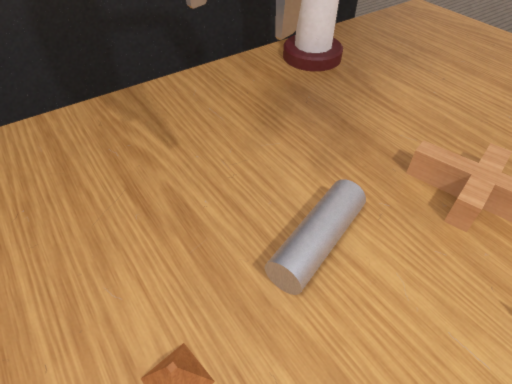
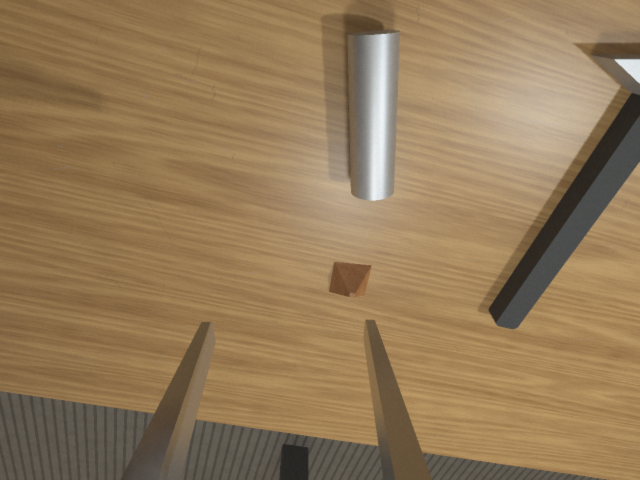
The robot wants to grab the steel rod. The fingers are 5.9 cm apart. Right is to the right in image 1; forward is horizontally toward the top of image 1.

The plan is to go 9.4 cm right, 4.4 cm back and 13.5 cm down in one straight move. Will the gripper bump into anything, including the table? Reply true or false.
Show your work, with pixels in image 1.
Path of the gripper's tip: [238, 20] to [374, 241]
Height above the table: 19.1 cm to 5.6 cm
Nothing is in the way.
Answer: false
